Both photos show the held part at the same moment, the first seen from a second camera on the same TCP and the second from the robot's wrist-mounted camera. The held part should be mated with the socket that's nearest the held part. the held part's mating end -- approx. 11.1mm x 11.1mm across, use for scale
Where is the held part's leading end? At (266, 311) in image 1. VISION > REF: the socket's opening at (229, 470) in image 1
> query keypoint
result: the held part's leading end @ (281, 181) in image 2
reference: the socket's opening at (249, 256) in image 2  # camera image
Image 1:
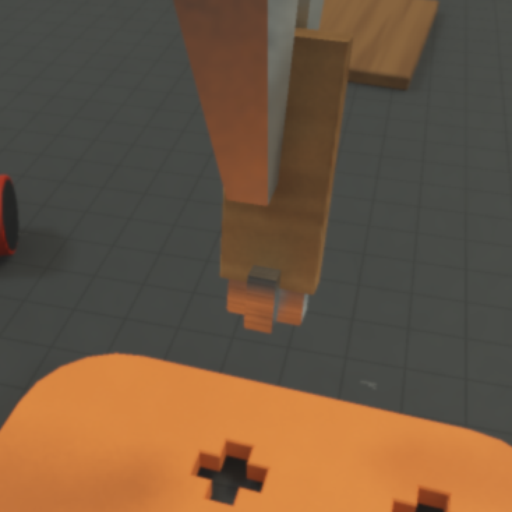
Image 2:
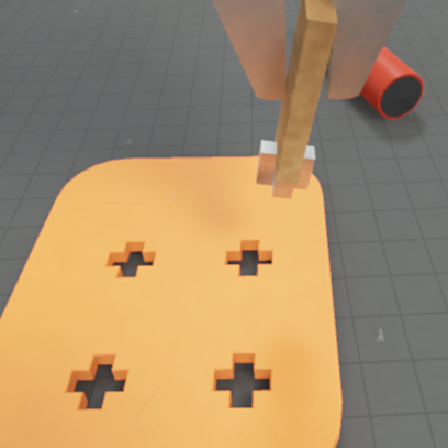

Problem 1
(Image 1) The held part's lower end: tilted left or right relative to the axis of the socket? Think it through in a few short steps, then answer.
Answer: Lower end at (266, 311)
20 mm back along its center line: (277, 186)
If it were straight, that would be at (272, 198)
The difference has a component of 6.1 px right
At about 7.55 px/mm, that's 6.1 / 7.55 = 0.8 mm
Its top leans asin(0.8 / 20) = 2° that way, so its lower end points left
Final answer: Left
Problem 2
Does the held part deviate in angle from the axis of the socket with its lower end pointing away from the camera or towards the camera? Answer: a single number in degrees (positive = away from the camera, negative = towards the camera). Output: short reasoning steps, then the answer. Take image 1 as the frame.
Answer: Lower end at (266, 311)
20 mm back along its center line: (277, 186)
If it were straight, that would be at (272, 198)
The difference has a component of 13.9 px away from the camera
At about 4.13 px/mm, that's 13.9 / 4.13 = 3.4 mm
Its top leans asin(3.4 / 20) = 10° that way, so its lower end points towards the camera
Final answer: -10
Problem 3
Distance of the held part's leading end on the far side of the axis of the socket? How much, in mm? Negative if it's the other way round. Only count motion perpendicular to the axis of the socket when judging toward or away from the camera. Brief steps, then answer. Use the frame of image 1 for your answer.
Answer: Image 1: lower end at (266, 311), socket at (229, 470)
Image 2: lower end at (281, 181), socket at (249, 256)
Let g be the gap along the axis, d the offset away from image 1's camera, and s the offset to the right in image 1
s ≈ 5.0 mm
In image 1 it looks 22.5 mm out along the axis: 0.59 g + 0.81 d - 0.03 s = 22.5
In image 2 it looks 8.2 mm across the axis (right is positive): 0.99 d + 0.14 s = 8.2
Solving: g = 28.0 mm, d = 7.6 mm
Final answer: +7.6
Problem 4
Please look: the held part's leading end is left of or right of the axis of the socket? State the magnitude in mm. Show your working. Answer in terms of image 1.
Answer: Lower end at (266, 311), socket at (229, 470)
Gap along the axis ≈ 28.0 mm
Pushed straight in, it lands at (260, 434)
Its miss has a component of 30.1 px right
Scale that way ≈ 6.04 px/mm
Offset = 30.1 / 6.04 = 5.0 mm
Final answer: 5.0 mm right
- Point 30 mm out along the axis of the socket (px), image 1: (230, 336)
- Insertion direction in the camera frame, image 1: [0.00, 0.79, 0.61]
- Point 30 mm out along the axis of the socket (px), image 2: (241, 165)
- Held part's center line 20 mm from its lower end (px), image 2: (298, 103)
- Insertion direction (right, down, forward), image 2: [0.02, 0.78, 0.62]
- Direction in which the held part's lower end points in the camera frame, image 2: [-0.16, 0.77, 0.61]
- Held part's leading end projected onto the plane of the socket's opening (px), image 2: (282, 265)
